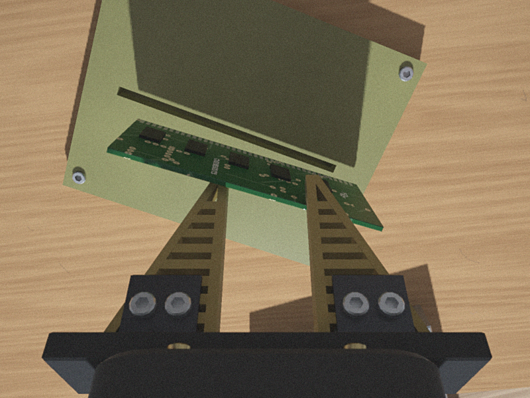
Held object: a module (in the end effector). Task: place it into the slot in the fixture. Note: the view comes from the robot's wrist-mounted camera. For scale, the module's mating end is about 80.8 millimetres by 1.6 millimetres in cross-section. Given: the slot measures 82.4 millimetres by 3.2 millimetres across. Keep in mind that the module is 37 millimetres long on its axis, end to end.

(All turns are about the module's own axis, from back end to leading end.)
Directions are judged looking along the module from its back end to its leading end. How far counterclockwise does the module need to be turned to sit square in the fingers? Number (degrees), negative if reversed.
18
